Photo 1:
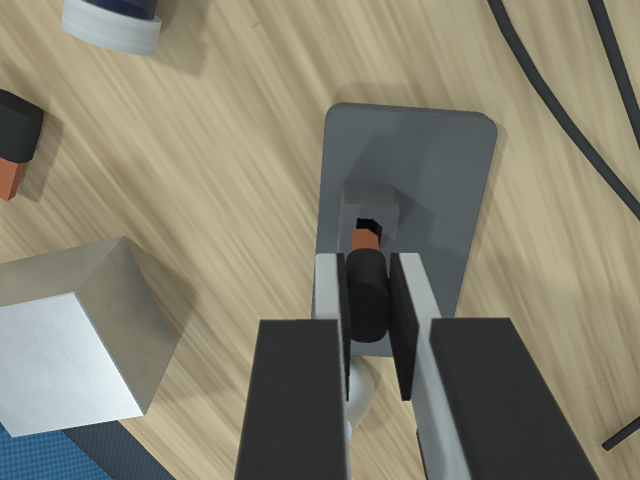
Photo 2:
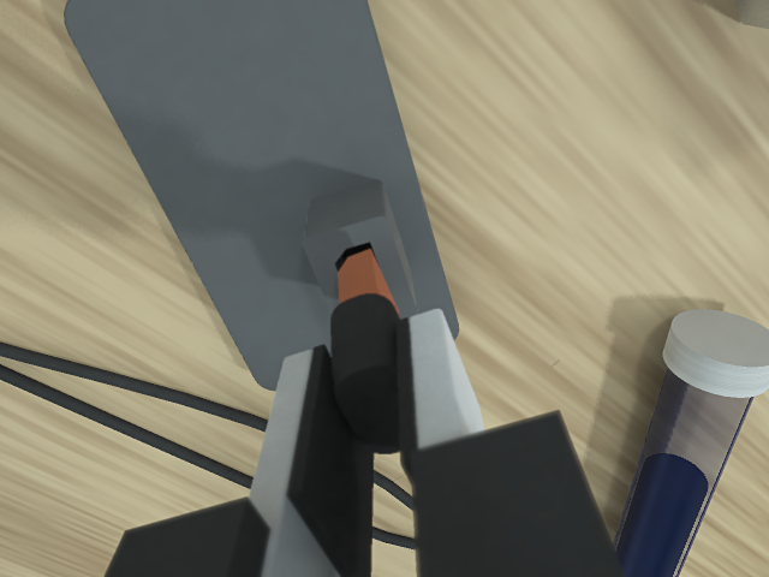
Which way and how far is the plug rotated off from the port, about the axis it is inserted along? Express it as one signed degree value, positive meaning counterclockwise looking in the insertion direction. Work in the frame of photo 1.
+4°
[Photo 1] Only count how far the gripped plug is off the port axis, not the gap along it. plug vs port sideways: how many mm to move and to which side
1 mm, right
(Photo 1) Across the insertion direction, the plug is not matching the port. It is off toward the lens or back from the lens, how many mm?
Back from the lens, 1 mm.
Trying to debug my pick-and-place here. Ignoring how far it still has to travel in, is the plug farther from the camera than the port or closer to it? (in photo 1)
Farther
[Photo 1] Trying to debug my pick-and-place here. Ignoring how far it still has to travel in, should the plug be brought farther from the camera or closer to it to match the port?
Closer
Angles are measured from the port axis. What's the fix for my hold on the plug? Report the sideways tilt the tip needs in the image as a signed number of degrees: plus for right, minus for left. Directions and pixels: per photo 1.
-2°
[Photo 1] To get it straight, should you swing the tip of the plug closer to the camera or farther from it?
closer
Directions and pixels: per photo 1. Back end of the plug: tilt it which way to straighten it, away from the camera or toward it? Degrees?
Away from the camera, 3°
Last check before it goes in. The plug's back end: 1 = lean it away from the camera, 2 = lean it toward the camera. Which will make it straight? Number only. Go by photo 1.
1
